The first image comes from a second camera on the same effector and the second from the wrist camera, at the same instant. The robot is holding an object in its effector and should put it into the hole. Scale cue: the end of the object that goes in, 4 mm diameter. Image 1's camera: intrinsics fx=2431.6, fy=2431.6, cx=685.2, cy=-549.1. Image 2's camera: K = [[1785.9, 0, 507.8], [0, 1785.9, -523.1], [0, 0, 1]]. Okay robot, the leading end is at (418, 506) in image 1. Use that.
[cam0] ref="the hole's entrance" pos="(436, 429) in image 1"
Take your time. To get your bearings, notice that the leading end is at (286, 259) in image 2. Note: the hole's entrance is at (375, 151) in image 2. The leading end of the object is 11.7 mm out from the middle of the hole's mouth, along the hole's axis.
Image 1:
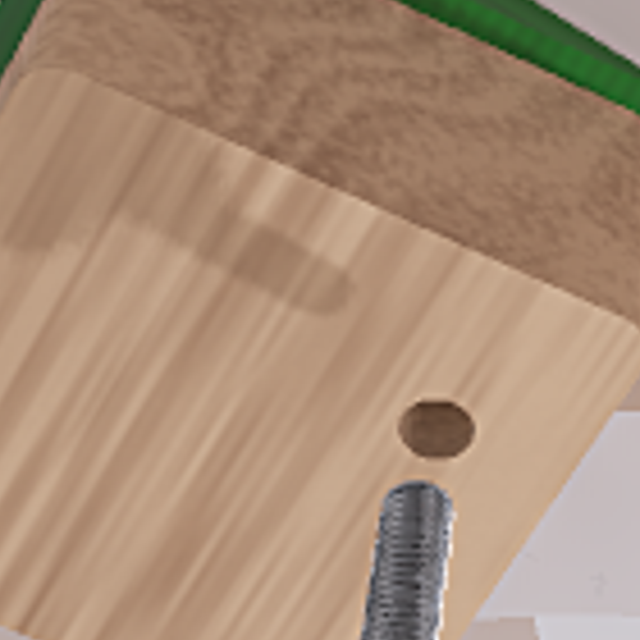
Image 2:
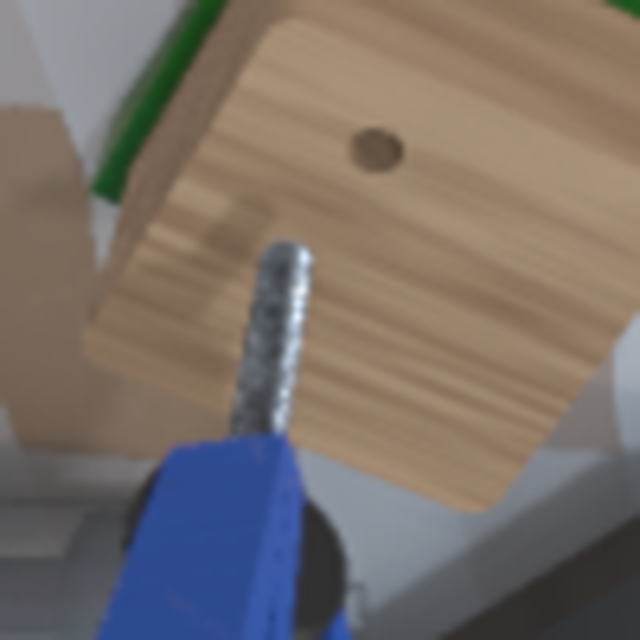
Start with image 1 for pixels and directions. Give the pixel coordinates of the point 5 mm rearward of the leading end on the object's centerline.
(407, 579)
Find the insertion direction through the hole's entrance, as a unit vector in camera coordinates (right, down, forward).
[0.01, -0.35, 0.94]
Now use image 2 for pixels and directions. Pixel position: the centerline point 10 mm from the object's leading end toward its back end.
(268, 371)
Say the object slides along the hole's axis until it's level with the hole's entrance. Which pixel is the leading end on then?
(305, 146)
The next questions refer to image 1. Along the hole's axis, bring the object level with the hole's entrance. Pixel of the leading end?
(440, 353)
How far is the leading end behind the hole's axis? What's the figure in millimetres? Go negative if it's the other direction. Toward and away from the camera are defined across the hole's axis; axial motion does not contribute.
-6
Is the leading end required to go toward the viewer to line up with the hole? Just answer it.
no
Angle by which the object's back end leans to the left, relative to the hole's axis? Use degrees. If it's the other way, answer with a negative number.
0
